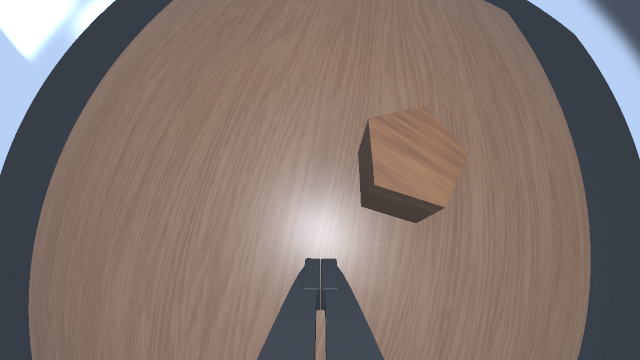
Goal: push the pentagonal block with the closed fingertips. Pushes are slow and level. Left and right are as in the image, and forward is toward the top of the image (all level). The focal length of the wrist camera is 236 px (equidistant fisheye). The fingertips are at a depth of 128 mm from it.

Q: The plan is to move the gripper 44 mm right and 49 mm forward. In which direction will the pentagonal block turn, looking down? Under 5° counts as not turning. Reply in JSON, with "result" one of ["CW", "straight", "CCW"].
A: {"result": "straight"}
